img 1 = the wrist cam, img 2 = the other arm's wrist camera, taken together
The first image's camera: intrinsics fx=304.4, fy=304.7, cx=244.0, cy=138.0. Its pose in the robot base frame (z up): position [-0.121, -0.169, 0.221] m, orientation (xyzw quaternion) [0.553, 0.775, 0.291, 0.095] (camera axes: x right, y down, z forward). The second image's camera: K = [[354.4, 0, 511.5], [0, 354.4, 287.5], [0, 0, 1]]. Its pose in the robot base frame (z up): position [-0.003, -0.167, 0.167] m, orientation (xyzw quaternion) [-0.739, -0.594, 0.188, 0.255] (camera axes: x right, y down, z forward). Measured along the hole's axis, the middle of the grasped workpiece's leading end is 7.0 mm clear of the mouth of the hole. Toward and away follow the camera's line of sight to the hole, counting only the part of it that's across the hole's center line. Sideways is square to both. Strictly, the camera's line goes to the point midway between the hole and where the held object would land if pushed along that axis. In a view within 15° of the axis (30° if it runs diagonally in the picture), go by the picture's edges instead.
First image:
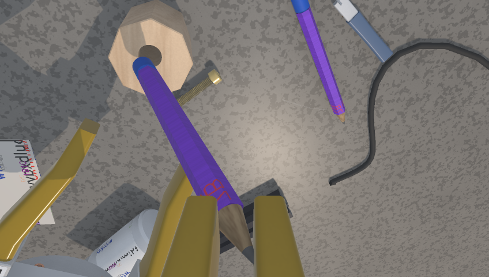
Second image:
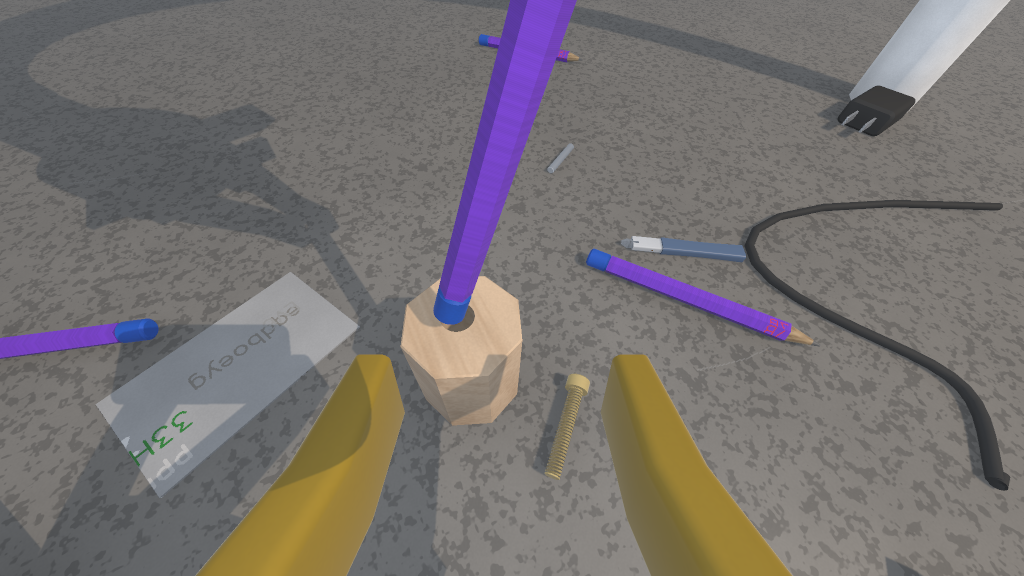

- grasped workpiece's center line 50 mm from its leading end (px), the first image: (173, 120)
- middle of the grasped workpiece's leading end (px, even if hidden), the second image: (448, 313)
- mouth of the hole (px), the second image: (457, 316)
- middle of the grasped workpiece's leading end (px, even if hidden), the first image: (142, 65)
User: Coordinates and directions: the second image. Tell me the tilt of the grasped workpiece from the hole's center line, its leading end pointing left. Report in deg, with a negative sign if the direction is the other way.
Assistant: 18
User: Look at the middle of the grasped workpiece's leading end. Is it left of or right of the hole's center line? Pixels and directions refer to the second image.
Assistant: left
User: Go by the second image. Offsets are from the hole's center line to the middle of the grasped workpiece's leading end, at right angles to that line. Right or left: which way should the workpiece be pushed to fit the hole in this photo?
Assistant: It should be pushed to the right.
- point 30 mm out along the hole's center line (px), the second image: (445, 254)
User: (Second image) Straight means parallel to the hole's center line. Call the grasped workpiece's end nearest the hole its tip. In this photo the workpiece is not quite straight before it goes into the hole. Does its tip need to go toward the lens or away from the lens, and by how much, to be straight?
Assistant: Away from the lens, 2°
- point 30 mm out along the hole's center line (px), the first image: (144, 81)
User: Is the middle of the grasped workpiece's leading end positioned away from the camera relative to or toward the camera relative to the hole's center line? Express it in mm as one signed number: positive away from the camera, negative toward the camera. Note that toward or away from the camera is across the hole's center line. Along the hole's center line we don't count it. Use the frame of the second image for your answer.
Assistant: -2.9
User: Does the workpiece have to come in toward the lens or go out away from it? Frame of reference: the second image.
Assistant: out
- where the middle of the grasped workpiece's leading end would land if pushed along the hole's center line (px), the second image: (451, 325)
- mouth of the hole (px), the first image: (150, 56)
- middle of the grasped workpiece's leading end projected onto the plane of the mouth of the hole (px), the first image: (143, 60)
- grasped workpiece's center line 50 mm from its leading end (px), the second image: (493, 165)
